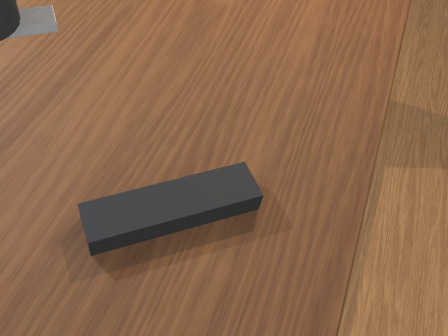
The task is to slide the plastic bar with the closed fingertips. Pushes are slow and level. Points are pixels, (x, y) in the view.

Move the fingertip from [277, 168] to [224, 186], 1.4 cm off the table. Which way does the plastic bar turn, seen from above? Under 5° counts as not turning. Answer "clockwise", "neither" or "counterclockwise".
neither
